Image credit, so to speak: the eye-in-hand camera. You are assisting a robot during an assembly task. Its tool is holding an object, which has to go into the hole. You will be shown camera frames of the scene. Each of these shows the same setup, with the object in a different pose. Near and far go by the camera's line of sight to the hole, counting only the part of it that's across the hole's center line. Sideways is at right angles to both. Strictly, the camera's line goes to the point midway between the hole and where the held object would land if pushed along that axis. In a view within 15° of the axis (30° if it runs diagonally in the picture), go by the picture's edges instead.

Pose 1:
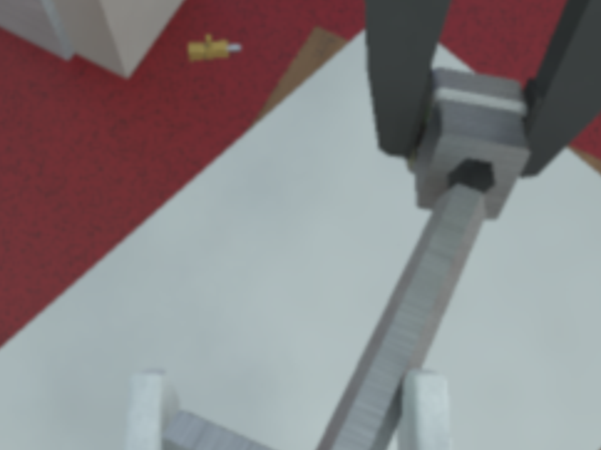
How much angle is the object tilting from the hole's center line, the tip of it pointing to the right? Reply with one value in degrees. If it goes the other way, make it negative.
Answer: 20

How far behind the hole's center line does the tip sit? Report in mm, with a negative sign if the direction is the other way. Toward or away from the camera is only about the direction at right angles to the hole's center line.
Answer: 1
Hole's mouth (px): [470, 180]

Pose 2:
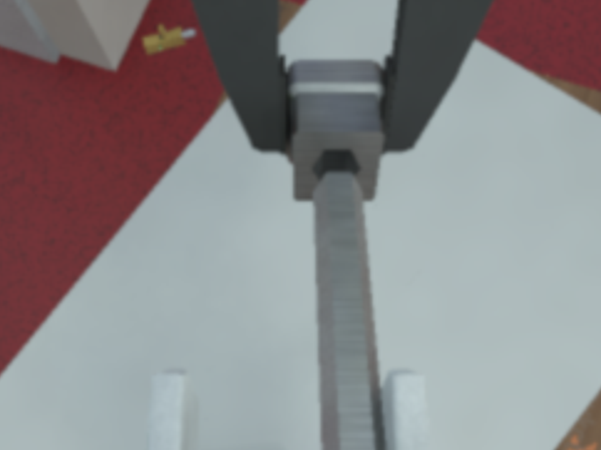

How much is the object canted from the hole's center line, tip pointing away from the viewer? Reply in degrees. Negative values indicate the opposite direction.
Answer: 0

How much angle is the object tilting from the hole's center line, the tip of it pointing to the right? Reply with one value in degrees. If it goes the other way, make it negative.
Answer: 0

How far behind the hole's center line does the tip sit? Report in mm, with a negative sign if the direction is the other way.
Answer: 0
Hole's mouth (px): [336, 168]

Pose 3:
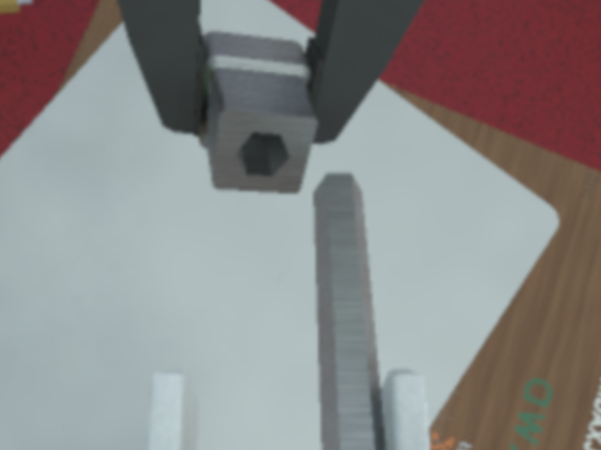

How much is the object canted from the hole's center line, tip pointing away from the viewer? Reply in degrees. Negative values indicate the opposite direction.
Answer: 3

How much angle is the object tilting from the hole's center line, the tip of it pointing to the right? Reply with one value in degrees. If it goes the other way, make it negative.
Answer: 9

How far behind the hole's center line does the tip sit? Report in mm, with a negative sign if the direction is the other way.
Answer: 12
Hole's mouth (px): [263, 155]

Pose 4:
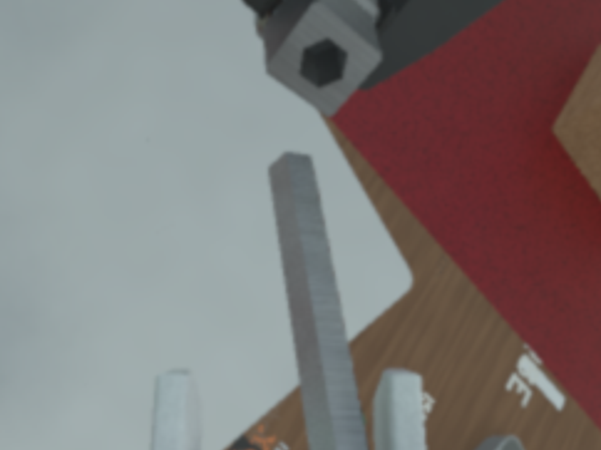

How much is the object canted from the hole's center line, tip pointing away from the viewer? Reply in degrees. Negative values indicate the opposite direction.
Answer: -3

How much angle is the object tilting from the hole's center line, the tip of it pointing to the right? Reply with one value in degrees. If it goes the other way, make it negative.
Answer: -3

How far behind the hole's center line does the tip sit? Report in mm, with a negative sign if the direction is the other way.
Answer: 7
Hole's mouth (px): [323, 63]

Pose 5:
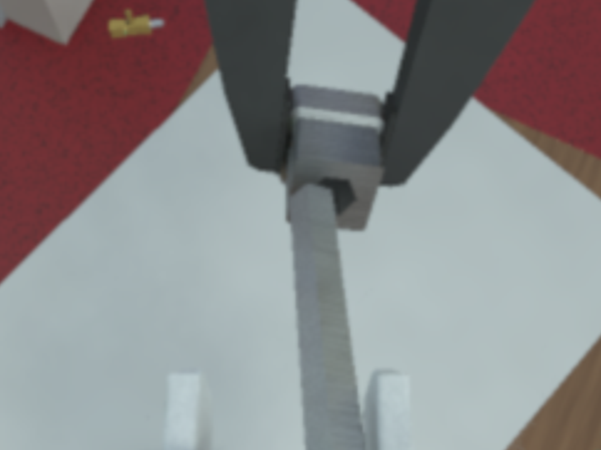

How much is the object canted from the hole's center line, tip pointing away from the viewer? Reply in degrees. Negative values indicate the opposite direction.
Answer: 3

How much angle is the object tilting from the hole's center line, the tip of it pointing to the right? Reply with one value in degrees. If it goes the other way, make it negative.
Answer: -2

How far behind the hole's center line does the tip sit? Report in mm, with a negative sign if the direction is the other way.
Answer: -1
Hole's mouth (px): [332, 196]

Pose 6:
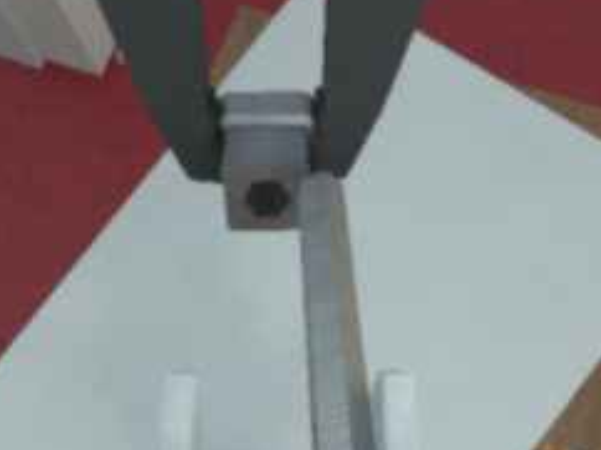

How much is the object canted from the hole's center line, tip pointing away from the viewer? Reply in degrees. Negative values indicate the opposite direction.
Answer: 0

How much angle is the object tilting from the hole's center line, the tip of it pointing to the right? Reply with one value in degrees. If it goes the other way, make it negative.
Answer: -1

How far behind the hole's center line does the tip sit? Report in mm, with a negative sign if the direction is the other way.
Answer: -4
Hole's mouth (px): [267, 199]

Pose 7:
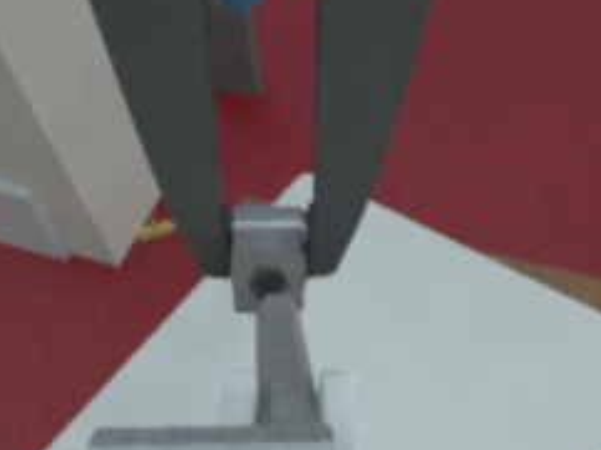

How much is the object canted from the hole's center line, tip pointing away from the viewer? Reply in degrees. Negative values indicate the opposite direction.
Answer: 17

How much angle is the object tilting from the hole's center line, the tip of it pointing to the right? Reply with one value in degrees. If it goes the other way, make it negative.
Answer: -1

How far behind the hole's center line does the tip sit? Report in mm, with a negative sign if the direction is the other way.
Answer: 0
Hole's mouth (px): [268, 284]
